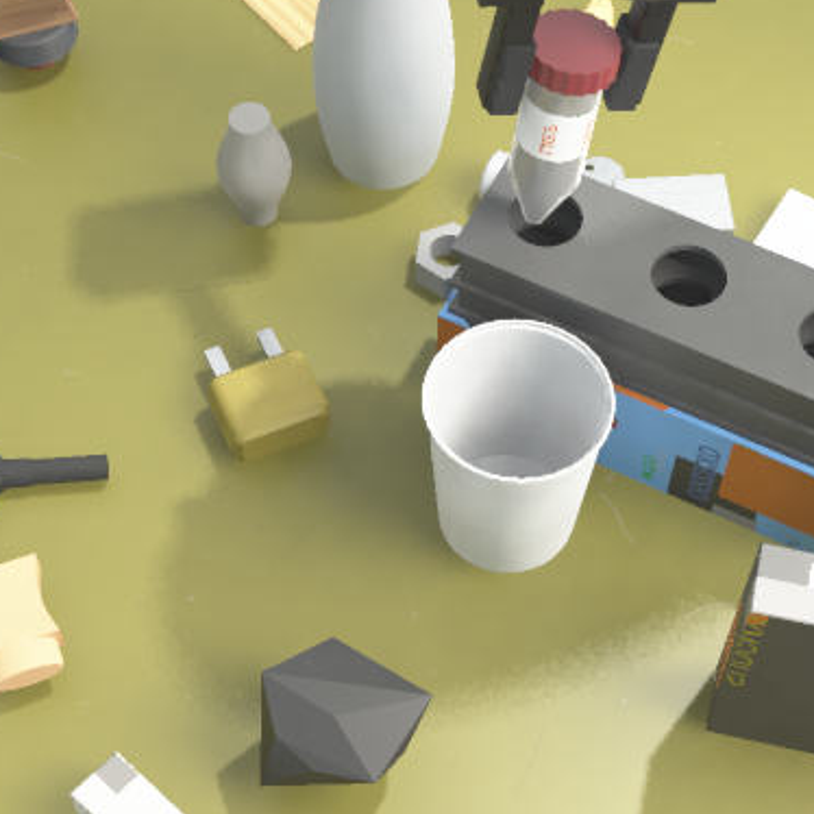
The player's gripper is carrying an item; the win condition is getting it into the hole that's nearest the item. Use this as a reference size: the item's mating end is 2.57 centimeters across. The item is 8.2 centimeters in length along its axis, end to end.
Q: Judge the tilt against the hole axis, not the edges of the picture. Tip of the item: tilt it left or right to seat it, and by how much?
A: Right by 4.9°
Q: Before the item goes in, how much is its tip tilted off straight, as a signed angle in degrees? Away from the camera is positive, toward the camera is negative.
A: -6.9°
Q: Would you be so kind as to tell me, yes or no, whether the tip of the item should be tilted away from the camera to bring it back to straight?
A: Yes
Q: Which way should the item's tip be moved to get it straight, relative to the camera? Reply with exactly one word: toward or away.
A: away
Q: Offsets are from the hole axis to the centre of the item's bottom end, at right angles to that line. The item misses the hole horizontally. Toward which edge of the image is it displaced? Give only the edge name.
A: left
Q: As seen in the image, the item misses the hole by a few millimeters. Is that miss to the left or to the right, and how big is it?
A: To the left, 4.1 mm
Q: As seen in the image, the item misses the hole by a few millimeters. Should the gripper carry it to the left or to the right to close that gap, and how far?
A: To the right, 4.1 mm
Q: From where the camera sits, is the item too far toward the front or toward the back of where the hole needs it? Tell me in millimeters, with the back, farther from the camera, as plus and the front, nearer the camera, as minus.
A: -3.3 mm
